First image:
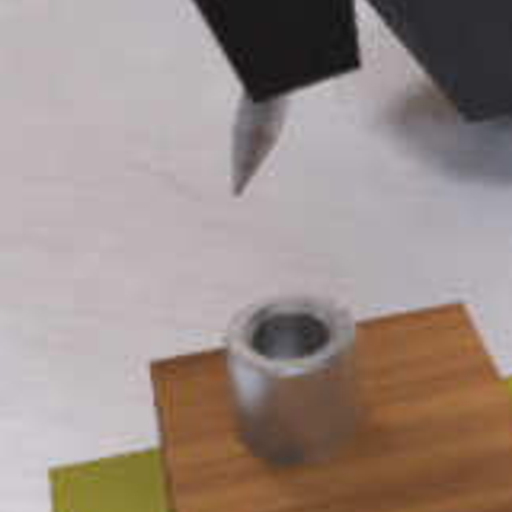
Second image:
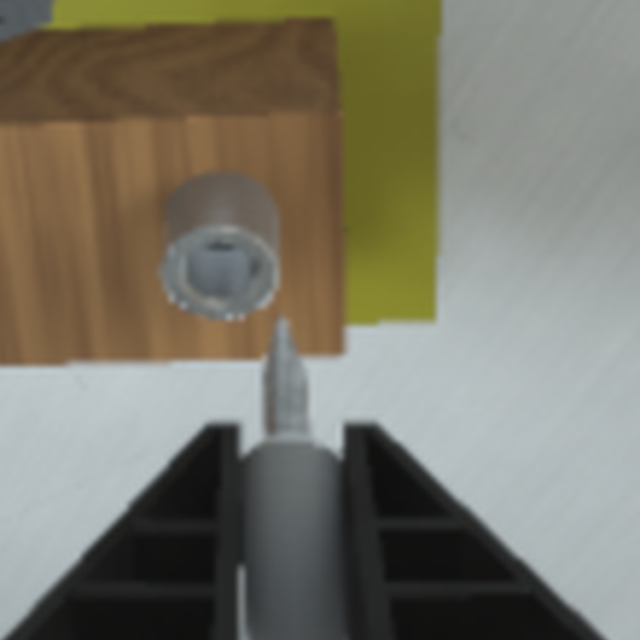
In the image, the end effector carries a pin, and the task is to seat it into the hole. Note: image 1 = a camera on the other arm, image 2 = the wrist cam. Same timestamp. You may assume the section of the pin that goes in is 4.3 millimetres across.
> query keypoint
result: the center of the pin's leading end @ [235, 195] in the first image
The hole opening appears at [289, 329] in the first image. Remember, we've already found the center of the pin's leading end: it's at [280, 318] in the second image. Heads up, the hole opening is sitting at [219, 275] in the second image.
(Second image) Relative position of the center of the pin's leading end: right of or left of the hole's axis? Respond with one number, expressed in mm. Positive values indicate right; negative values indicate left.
6
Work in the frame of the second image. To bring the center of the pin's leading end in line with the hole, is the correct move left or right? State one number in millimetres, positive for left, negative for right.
6
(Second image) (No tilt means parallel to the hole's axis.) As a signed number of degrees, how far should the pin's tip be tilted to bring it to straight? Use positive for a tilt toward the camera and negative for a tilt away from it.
-22°
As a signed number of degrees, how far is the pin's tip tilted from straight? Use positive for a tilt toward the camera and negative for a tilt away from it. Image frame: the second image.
+22°
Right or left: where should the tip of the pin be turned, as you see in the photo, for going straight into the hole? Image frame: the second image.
right
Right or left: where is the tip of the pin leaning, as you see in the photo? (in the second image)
left
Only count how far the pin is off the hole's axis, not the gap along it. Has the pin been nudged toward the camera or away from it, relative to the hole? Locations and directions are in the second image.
Toward it
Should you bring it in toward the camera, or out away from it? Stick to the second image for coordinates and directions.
Out away from it
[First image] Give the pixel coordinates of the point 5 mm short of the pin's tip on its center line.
[250, 146]
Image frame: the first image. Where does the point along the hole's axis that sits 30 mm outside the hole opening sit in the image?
[261, 29]
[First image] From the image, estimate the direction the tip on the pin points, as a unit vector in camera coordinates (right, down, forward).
[-0.29, 0.92, 0.25]
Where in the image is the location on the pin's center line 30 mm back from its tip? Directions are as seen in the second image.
[297, 618]
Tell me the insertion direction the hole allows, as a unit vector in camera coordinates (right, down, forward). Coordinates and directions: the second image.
[0.00, -0.54, 0.84]
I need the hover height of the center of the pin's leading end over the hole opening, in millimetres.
11 mm
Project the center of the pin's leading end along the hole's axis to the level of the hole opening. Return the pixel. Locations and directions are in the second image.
[279, 249]
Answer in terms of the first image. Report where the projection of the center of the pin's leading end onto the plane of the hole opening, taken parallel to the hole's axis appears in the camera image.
[246, 296]
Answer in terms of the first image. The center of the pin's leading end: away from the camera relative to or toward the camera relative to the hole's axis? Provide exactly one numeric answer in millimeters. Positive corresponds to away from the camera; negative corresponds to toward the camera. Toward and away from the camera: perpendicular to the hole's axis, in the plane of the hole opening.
6
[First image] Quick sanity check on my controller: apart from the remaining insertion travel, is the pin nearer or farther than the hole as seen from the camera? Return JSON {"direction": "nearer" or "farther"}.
{"direction": "farther"}
